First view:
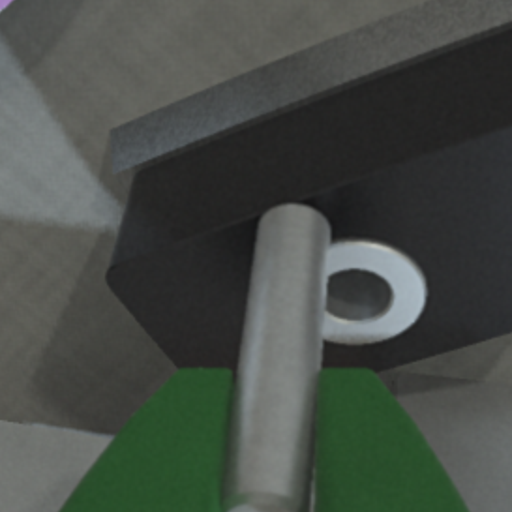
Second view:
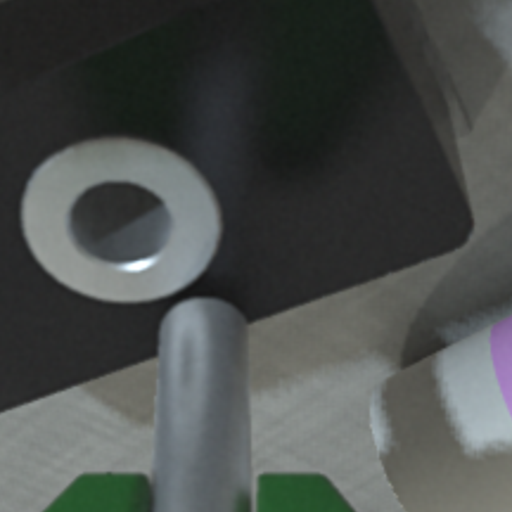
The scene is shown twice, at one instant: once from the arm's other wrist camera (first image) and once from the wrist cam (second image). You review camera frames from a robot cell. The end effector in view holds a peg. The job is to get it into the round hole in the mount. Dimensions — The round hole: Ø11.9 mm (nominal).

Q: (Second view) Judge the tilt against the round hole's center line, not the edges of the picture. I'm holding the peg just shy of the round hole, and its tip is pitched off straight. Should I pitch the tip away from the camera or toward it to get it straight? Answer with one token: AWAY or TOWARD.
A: TOWARD
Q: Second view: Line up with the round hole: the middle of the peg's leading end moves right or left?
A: left
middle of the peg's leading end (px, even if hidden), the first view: (294, 226)
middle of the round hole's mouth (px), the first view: (354, 297)
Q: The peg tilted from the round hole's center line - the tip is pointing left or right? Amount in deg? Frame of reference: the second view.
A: left, 1°
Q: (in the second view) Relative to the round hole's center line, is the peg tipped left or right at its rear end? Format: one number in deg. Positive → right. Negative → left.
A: 1
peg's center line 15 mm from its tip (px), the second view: (202, 411)
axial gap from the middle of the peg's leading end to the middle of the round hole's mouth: 0.4 mm
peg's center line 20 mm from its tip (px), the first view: (283, 328)
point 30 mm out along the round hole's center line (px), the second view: (89, 411)
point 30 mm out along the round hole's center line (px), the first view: (354, 449)
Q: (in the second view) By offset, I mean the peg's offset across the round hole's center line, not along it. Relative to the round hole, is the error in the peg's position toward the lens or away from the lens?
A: Away from the lens
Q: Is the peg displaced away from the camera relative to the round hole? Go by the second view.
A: Yes
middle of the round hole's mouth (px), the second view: (120, 226)
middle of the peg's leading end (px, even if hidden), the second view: (204, 328)
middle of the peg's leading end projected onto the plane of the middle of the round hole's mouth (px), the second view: (205, 326)
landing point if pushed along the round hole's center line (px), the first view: (294, 224)
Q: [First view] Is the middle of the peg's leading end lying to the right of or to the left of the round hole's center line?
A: left
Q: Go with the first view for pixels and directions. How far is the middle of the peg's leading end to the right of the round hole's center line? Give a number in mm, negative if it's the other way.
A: -9.6
